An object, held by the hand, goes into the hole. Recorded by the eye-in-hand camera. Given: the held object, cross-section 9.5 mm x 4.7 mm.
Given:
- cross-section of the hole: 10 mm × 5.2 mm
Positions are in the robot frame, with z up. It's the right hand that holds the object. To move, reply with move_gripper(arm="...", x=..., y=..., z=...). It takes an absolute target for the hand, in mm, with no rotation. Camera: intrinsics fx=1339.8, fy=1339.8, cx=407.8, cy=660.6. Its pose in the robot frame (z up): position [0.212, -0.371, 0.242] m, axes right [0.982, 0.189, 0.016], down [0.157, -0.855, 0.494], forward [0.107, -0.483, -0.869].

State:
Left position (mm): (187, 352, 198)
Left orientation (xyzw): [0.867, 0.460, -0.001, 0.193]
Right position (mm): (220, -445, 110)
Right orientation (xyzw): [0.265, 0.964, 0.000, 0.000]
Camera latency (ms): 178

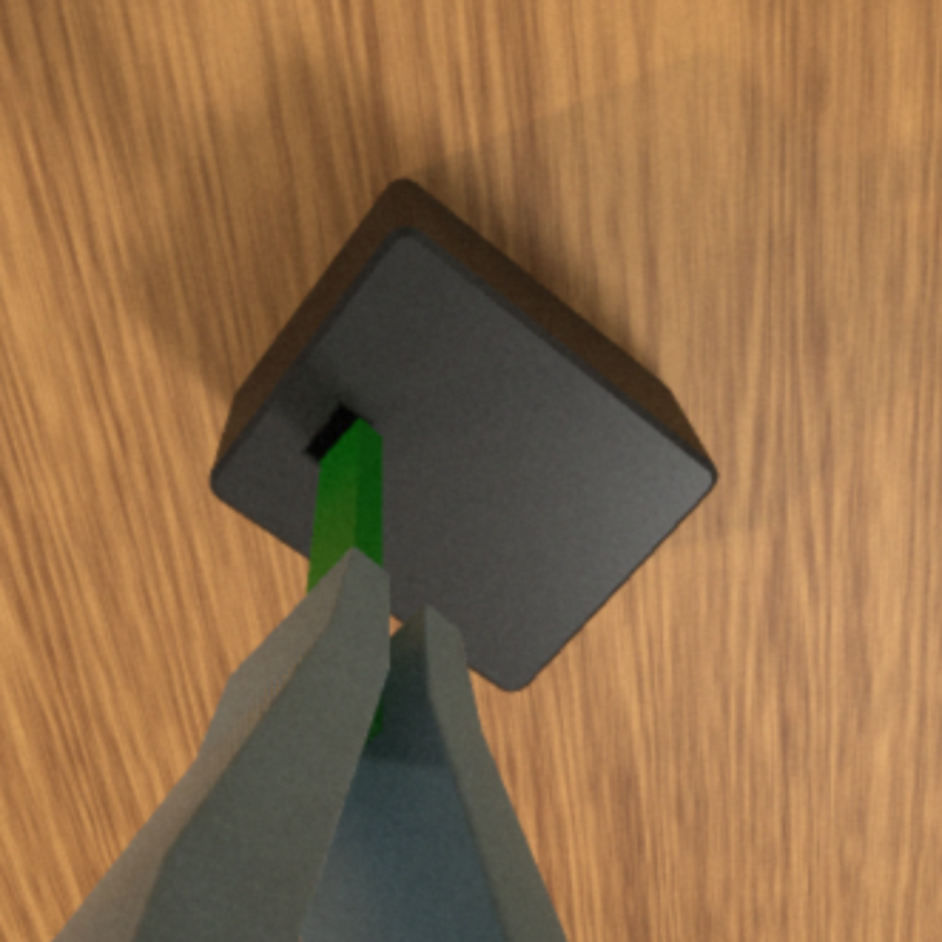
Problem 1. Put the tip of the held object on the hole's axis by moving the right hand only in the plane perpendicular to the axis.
move_gripper(arm="right", x=217, y=-445, z=110)
